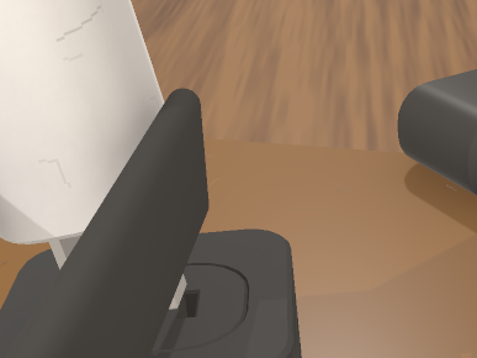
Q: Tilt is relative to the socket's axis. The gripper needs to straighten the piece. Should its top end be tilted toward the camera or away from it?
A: toward
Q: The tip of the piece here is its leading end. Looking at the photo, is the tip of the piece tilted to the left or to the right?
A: To the right.
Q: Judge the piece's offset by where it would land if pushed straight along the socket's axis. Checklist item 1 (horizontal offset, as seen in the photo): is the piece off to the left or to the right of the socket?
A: Left
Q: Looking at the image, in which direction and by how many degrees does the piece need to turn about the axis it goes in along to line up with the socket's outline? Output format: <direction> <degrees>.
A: counterclockwise 6
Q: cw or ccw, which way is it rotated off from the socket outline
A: cw
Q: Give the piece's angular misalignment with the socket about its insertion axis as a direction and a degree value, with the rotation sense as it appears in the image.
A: clockwise 6 deg
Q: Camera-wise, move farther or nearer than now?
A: Farther
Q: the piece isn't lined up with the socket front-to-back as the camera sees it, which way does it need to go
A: back, away from the camera
